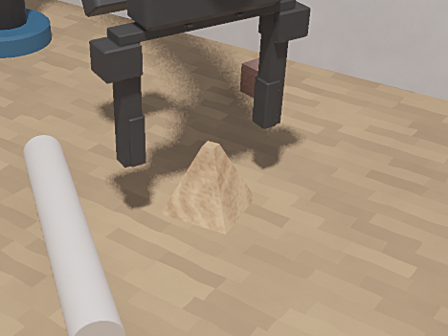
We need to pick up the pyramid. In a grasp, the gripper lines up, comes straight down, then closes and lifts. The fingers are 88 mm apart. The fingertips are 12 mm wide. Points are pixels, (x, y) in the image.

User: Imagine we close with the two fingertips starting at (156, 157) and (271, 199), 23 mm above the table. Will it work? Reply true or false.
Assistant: true
